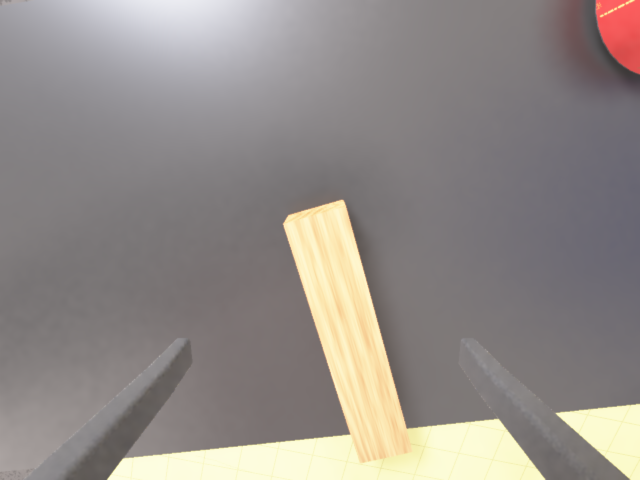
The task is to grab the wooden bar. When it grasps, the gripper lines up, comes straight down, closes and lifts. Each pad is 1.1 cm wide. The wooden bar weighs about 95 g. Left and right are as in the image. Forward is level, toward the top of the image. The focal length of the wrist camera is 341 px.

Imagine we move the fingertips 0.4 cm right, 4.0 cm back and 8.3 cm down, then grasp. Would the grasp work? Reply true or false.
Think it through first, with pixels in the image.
Open fingertips: [253, 334] and [407, 334]
Their height above the table: 1.6 cm
Way in: clear.
The fingers overlap it by 1.2 cm from their tips.
Width at the pads: 3.7 cm
Once gripped, the pads press on it about 15° from head-on.
Weight: about 95 g
Center of mass: [351, 335], 0.2 cm horizontally from the middle of where it's gripped
The pads can hold that.
Answer: true
